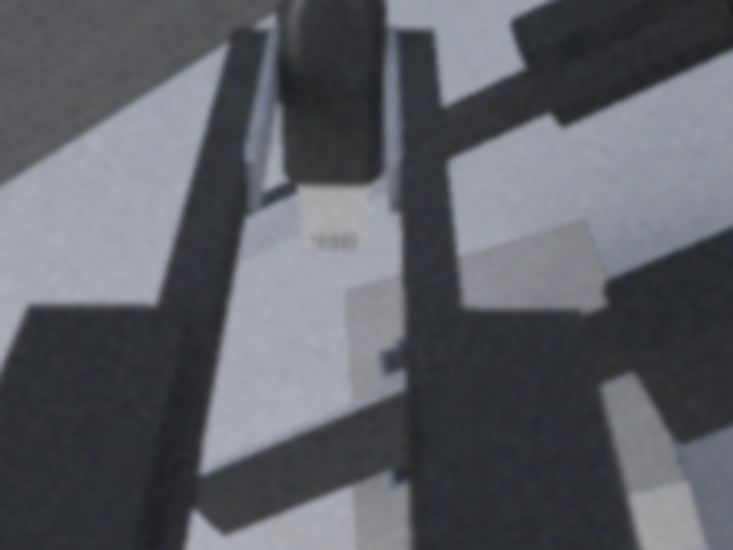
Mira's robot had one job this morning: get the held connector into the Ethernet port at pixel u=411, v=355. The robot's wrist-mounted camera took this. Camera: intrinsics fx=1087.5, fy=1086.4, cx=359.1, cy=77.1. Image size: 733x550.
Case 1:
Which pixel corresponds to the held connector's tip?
(335, 240)
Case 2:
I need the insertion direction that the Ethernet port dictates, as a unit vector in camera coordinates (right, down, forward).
[0.33, 0.83, 0.45]
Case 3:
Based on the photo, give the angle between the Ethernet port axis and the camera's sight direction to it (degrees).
49 degrees
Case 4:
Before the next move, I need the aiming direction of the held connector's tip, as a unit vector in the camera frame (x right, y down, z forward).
[0.00, 0.88, 0.47]
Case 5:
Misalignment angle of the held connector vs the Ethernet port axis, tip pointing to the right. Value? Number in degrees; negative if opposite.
-18
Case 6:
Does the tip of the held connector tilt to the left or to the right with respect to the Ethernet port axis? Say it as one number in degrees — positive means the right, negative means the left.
-18
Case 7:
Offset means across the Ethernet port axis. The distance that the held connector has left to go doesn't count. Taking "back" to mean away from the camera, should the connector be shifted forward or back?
back
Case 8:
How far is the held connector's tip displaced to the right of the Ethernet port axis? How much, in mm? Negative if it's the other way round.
-4.6
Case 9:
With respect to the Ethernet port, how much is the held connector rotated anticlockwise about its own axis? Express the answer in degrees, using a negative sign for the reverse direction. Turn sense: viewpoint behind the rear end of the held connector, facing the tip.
-3
